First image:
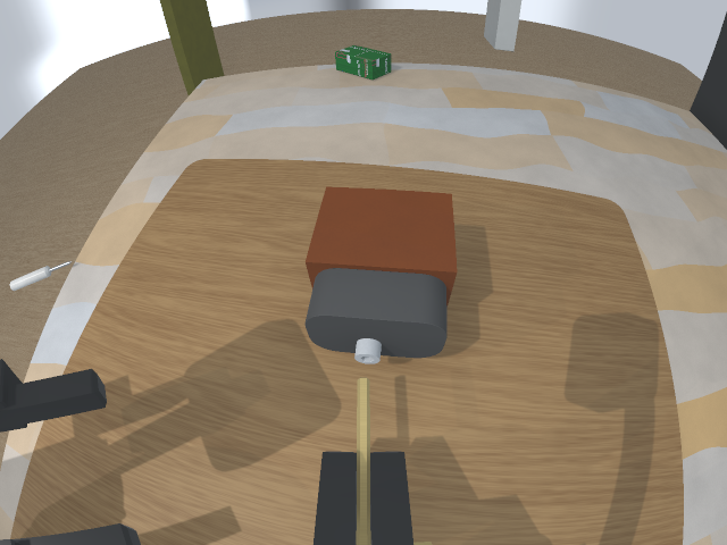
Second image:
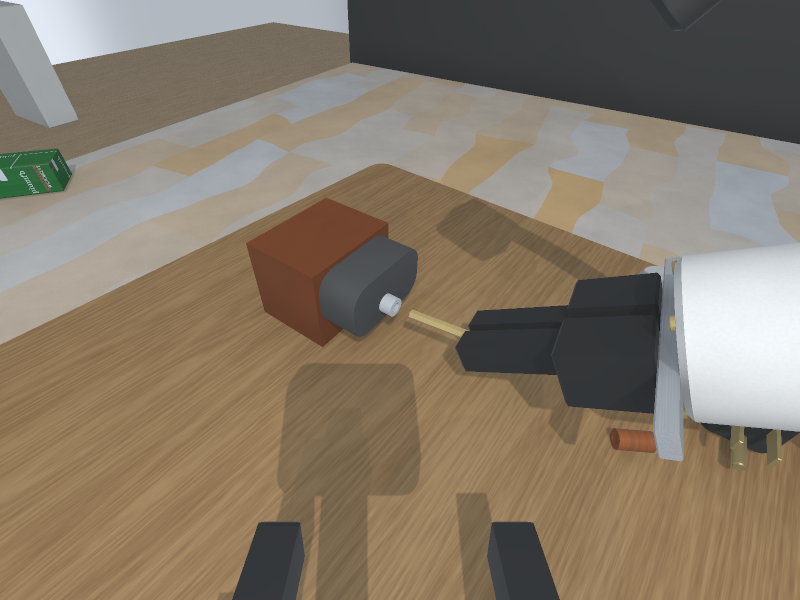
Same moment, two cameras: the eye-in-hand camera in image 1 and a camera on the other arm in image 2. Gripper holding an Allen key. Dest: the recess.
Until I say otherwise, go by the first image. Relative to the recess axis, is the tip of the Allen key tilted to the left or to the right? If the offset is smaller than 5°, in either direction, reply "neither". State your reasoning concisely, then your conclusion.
Tip at (363, 379)
50 mm back along its center line: (363, 510)
If it were straight, that would be at (346, 508)
The difference has a component of 16.6 px to the right
At about 2.93 px/mm, that's 16.6 / 2.93 = 5.7 mm
Its rear end leans asin(5.7 / 50) = 7° that way, so its tip points to the left
Answer: left
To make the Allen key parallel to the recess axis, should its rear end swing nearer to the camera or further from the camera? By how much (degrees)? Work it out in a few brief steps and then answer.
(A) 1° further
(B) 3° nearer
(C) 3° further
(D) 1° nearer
If it were straight, the Allen key would be seen about 70° from end-on
It's seen about 69° from end-on
Its rear end leans 70 - 69 = 1° nearer to the camera, so its tip points further from the camera
Answer: A
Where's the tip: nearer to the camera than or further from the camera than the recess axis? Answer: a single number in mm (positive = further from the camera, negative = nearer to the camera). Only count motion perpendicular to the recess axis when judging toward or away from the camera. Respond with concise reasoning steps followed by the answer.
The first image: tip at (363, 379), recess at (367, 359)
The second image: tip at (410, 313), recess at (395, 307)
Let g be the gap along the axis, d the offset away from the first image's camera, and s the offset to the right in the first image
s ≈ -0.5 mm
In the first image it looks 7.9 mm out along the axis: 0.92 g + 0.39 d = 7.9
In the second image it looks -0.6 mm across the axis (down is positive): 0.71 d - 0.7 s = -0.6
Solving: g = 9.2 mm, d = -1.3 mm
Answer: -1.3
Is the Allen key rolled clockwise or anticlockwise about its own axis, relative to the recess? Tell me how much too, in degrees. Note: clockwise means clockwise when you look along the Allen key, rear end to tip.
Can't tell exactly from this view: somewhere between 7° clockwise and 25° anticlockwise. A closer look or another angle would help.
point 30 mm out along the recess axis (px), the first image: (358, 432)
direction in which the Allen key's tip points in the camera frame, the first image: [0.00, -0.79, 0.61]
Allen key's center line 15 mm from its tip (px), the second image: (437, 324)
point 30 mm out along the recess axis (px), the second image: (446, 333)
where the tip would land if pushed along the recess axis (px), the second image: (395, 306)
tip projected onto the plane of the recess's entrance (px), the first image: (366, 357)
